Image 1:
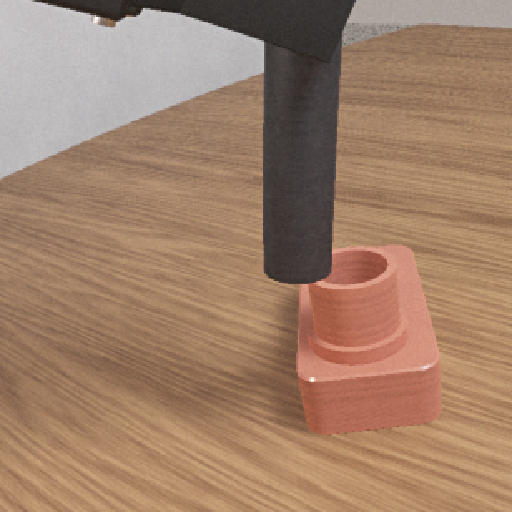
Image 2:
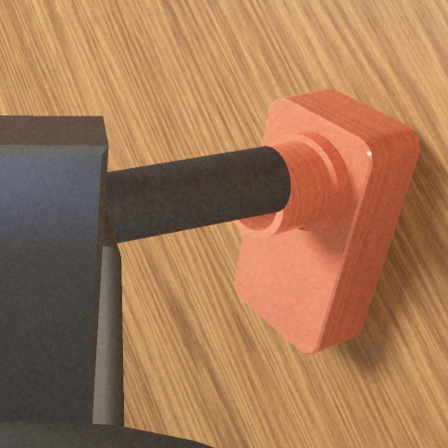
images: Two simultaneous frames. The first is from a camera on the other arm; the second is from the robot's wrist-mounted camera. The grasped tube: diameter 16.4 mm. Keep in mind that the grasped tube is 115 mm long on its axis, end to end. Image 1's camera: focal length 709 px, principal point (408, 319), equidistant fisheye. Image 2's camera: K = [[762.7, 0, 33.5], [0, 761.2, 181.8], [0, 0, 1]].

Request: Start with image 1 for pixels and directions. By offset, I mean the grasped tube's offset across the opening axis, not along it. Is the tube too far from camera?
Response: No

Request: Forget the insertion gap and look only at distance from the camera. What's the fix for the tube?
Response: Move it away from the camera.

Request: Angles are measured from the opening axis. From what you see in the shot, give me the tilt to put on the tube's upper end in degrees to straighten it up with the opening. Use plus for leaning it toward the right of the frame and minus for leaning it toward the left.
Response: -8°

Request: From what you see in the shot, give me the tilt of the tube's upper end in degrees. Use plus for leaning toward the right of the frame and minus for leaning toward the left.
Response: 8°
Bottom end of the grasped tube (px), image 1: (297, 268)
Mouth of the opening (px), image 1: (351, 266)
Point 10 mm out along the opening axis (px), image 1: (347, 232)
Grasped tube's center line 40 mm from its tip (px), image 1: (301, 103)
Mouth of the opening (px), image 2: (250, 195)
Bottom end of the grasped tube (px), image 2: (269, 179)
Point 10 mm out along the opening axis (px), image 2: (221, 204)
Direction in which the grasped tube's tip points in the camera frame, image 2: [0.94, -0.16, 0.29]
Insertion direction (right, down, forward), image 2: [0.89, -0.21, 0.41]
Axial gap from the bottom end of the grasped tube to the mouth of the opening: 8.3 mm
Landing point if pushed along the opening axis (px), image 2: (295, 172)
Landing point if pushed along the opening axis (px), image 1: (302, 298)
